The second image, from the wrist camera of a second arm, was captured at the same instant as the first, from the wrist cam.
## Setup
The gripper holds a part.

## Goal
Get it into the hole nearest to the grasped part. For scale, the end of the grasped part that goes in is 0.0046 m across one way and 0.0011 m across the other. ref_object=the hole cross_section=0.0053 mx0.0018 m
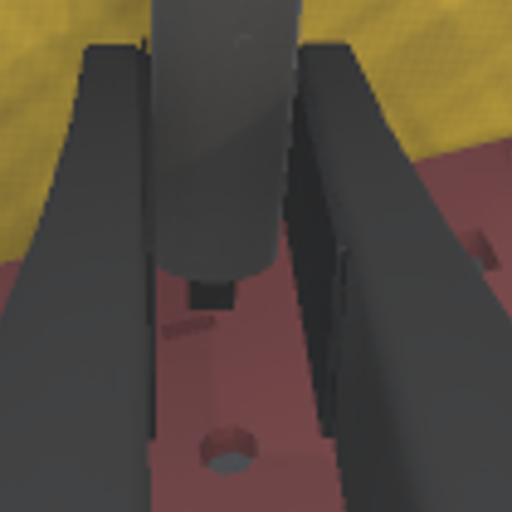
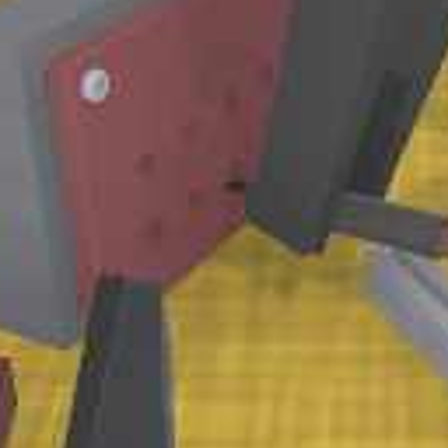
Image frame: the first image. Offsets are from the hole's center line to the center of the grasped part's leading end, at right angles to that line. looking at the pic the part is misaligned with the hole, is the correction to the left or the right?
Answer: to the left
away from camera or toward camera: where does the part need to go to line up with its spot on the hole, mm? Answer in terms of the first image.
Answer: toward camera, 2 mm
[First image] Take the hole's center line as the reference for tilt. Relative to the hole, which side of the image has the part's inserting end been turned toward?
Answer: Left
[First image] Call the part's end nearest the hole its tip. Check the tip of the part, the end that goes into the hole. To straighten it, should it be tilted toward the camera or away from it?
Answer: Toward the camera
